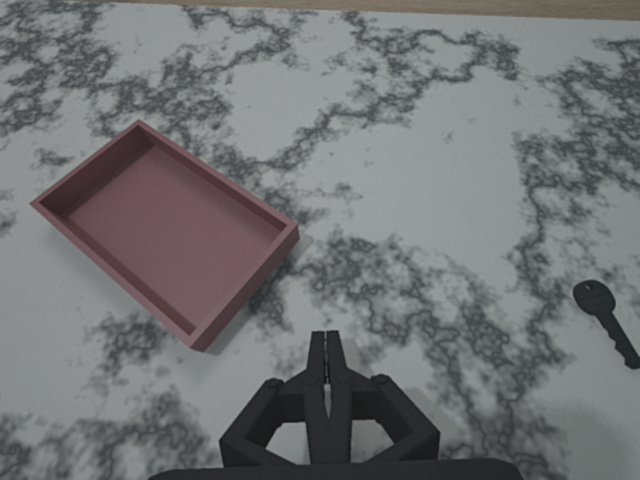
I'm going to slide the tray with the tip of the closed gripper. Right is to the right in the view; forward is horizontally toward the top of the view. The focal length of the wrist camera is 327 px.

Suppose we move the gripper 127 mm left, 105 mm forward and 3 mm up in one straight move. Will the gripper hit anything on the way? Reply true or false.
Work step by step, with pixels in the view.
Path of the gripper's tip: [325, 342] to [127, 174]
Height above the table: 13 mm to 16 mm
After 43 mm, a finger hits the tray at [250, 279].
Answer: true

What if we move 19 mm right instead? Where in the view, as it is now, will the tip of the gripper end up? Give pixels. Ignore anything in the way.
[362, 342]

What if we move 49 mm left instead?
[229, 342]
